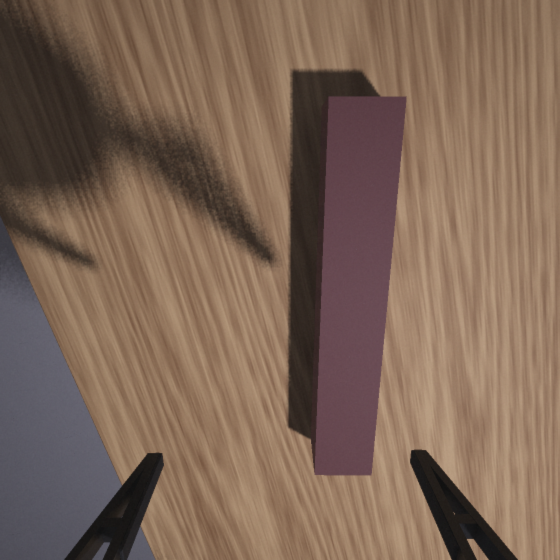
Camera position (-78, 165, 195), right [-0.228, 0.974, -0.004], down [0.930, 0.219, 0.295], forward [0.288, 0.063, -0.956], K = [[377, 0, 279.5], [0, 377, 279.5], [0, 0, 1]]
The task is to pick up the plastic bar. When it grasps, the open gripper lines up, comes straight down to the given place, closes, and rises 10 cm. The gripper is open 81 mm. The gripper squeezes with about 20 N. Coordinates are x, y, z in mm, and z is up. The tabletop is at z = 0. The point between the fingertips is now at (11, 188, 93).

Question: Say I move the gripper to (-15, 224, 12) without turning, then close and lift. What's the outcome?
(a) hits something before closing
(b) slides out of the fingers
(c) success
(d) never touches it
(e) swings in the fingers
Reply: c

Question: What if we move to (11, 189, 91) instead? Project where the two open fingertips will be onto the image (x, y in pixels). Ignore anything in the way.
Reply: (169, 454) and (411, 451)

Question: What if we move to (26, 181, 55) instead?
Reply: (169, 416) and (355, 414)

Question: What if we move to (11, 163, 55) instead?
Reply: (131, 379) and (323, 377)

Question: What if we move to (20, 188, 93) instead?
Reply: (159, 479) and (401, 476)
